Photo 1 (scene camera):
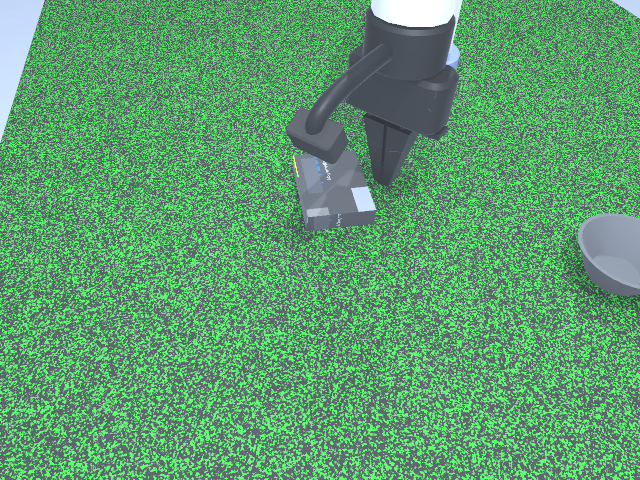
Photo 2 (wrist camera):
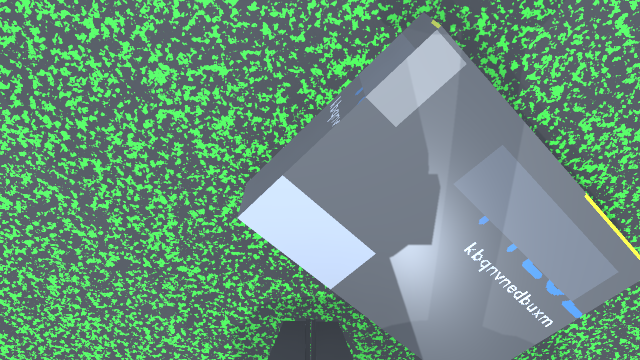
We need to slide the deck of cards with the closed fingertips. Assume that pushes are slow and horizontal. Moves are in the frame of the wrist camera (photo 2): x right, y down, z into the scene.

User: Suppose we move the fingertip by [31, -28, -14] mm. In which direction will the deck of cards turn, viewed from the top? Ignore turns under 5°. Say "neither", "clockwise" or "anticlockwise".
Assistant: neither

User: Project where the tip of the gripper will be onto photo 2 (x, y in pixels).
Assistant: [416, 255]

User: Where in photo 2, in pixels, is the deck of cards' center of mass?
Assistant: [444, 226]

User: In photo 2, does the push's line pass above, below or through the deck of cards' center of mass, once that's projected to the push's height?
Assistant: Through it
